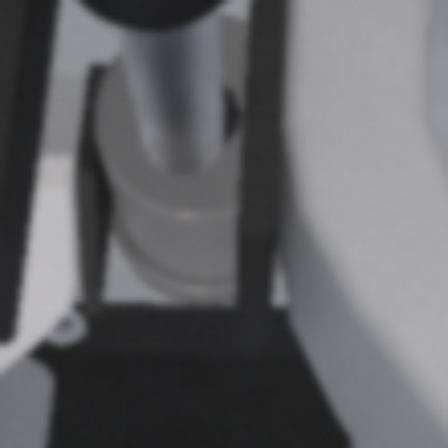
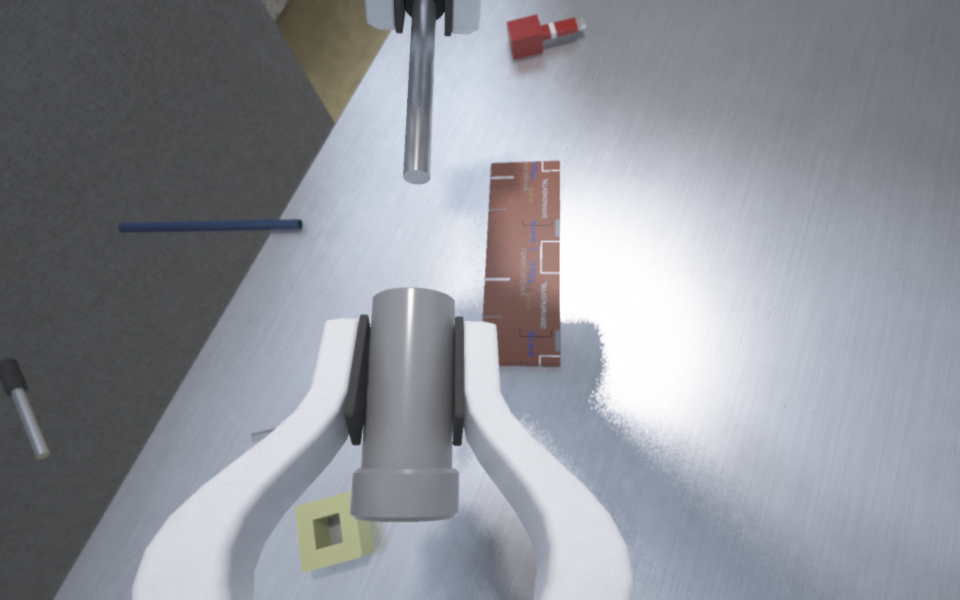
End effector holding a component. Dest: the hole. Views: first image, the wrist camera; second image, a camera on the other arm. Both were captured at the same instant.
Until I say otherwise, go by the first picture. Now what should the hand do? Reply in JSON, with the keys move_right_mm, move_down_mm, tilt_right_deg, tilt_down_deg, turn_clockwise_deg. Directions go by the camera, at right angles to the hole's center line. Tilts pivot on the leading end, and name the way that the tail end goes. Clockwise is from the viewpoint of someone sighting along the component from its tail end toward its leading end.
{"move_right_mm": 0.2, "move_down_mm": -7.5, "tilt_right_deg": 0, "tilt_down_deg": 0, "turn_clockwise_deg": 0}
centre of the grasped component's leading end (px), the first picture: (183, 134)
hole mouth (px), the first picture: (200, 112)
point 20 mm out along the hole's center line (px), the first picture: (194, 56)
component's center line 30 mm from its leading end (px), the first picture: (168, 31)
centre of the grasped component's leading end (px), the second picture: (416, 177)
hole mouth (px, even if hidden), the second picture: (414, 300)
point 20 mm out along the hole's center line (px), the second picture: (417, 219)
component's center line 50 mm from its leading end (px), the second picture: (424, 5)
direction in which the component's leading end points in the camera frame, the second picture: [0.00, 0.95, -0.30]
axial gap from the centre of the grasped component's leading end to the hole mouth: 26.7 mm
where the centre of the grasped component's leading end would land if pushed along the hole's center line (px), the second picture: (411, 289)
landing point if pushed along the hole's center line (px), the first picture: (192, 198)
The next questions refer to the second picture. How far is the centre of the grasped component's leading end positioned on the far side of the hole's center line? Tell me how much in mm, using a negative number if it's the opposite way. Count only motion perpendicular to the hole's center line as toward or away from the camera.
-7.5
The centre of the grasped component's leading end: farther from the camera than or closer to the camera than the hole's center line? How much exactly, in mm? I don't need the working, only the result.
closer, 7.5 mm
